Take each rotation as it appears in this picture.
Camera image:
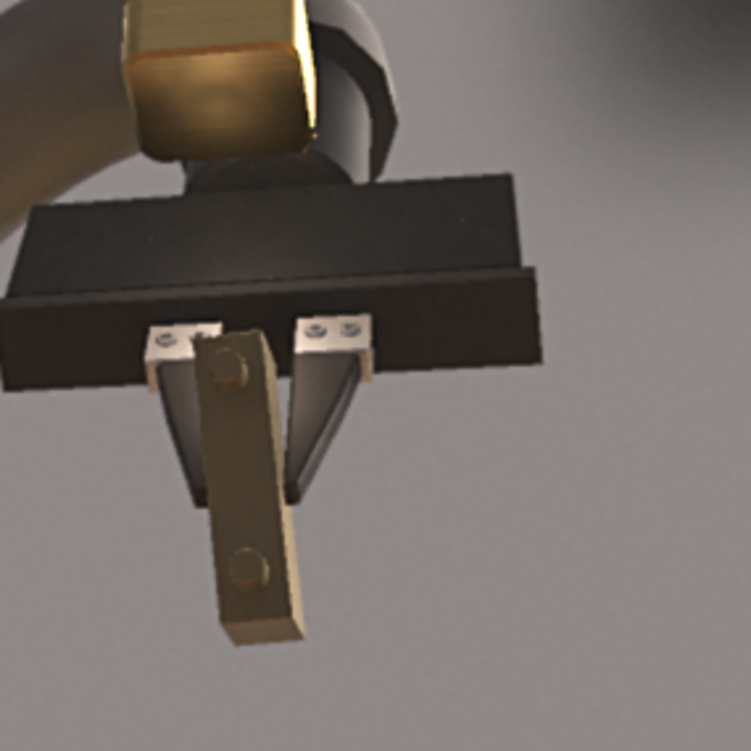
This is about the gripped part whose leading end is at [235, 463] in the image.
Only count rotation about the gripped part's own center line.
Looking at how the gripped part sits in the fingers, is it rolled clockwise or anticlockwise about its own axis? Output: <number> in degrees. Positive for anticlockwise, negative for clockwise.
4
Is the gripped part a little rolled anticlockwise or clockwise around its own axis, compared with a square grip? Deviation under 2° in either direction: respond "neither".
anticlockwise
